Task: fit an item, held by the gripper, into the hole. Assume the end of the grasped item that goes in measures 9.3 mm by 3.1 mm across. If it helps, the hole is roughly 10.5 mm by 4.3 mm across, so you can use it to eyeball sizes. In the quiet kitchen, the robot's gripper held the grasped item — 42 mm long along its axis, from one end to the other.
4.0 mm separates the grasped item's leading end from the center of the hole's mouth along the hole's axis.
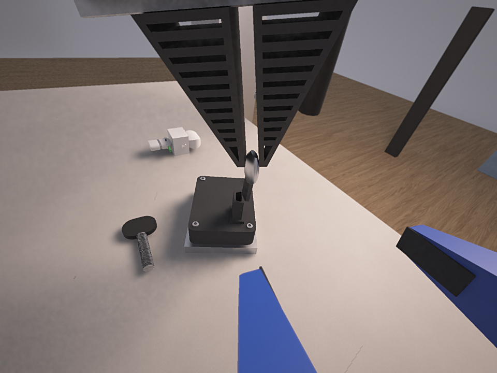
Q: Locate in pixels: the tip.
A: (245, 197)
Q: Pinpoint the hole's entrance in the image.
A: (238, 196)
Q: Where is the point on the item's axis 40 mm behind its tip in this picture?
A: (254, 156)
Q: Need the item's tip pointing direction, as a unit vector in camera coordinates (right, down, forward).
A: [-0.15, 0.65, 0.74]
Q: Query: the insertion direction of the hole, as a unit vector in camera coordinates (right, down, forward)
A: [-0.12, 0.75, 0.65]
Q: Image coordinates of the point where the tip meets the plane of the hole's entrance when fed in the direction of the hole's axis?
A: (244, 200)
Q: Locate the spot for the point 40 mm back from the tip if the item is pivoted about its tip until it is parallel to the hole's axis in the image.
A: (252, 150)
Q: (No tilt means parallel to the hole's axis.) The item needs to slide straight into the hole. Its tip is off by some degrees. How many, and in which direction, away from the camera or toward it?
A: 7.7 degrees, away from the camera.
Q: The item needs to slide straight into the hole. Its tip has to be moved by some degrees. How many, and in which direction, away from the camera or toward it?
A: 7.7 degrees, toward the camera.
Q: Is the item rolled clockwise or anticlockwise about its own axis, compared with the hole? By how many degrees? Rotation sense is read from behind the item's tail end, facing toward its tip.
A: Hard to tell from this view: somewhere between 12.0° anticlockwise and 40.0° anticlockwise. I'd look again from closer, or from another side.
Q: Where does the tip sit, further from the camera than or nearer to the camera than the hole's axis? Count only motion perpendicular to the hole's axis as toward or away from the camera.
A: nearer
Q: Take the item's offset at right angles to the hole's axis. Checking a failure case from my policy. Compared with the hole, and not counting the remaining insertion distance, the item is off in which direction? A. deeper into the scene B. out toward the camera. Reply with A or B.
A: B
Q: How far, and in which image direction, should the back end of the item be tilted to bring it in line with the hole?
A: 2.3° to the left
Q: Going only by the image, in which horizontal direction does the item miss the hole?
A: Rightward
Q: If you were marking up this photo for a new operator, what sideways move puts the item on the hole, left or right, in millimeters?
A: Left, 4.9 mm
